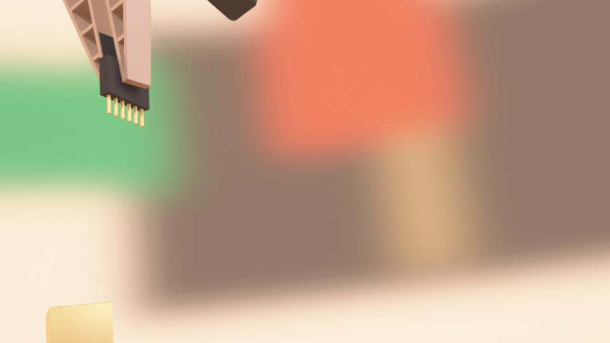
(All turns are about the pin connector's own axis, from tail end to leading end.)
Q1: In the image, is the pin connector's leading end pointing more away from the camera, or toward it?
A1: toward

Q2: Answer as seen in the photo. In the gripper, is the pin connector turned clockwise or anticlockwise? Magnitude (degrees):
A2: clockwise, 9 degrees
